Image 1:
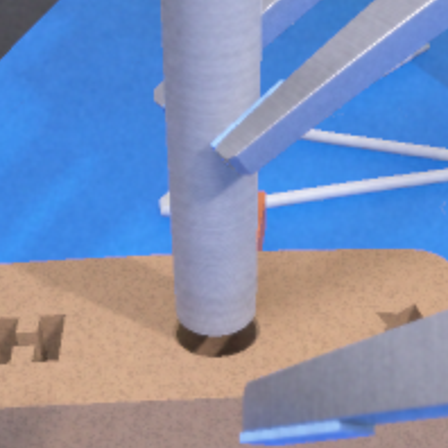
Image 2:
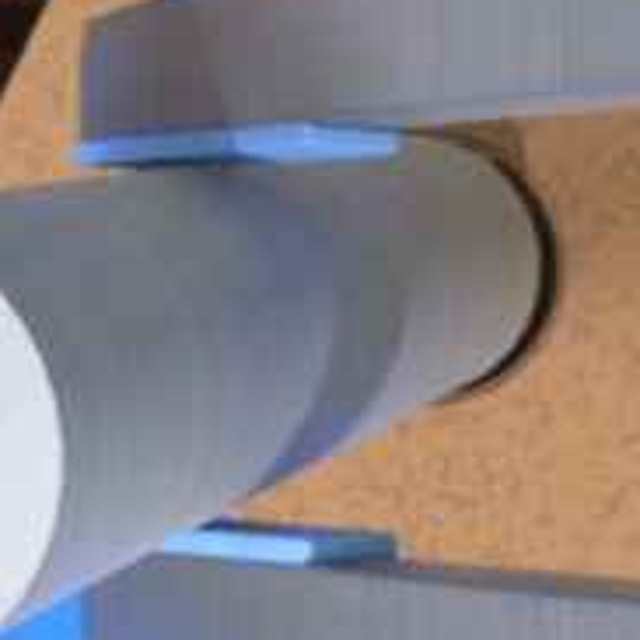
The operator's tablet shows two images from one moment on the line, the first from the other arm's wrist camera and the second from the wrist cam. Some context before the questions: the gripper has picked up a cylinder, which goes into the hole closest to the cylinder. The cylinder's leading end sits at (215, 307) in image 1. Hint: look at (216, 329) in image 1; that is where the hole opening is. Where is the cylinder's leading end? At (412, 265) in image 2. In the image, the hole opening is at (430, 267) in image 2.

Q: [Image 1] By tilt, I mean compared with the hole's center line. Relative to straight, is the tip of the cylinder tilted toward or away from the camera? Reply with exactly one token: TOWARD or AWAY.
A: AWAY
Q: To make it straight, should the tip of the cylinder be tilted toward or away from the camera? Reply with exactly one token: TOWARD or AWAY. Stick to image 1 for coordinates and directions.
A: TOWARD
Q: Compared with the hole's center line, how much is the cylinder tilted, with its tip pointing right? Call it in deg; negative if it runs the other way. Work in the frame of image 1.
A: -0.6
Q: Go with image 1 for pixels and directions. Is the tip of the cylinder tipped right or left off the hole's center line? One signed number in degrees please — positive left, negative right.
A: 0.6
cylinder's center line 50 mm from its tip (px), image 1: (212, 143)
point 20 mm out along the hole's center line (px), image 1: (214, 265)
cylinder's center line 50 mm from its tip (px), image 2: (207, 331)
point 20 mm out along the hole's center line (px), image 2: (376, 260)
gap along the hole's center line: 7.0 mm
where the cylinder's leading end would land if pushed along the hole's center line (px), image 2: (430, 268)
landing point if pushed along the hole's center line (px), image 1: (216, 329)
